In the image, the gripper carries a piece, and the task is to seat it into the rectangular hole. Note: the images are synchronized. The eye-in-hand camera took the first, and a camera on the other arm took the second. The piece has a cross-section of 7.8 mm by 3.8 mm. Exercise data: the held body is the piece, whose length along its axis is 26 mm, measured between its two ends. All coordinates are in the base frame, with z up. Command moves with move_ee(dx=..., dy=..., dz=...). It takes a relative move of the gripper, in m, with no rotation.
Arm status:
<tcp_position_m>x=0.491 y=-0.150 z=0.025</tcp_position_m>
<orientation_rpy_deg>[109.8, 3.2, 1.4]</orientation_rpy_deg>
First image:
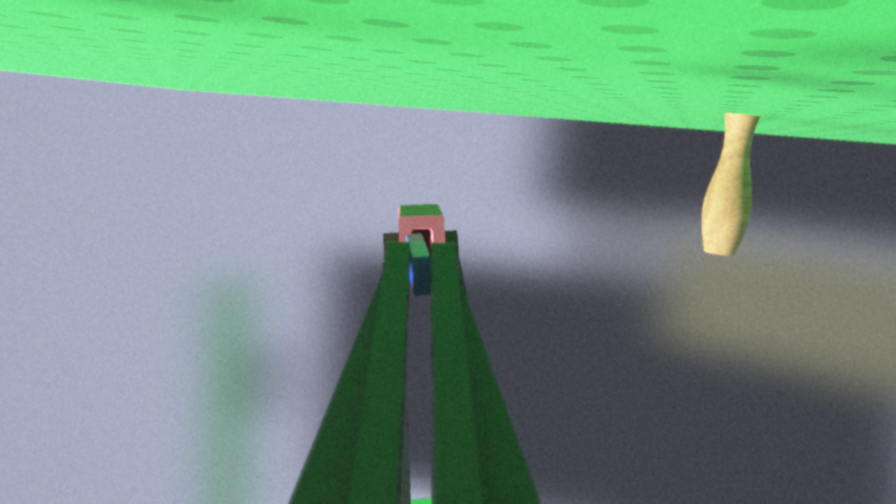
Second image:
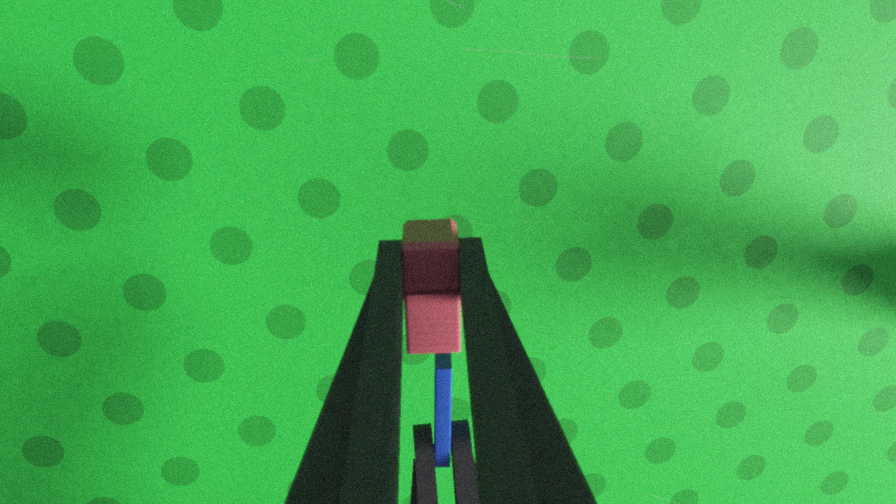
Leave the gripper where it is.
move_ee(dx=0.000, dy=0.000, dz=0.000)
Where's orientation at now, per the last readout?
[109.8, 3.2, 1.4]
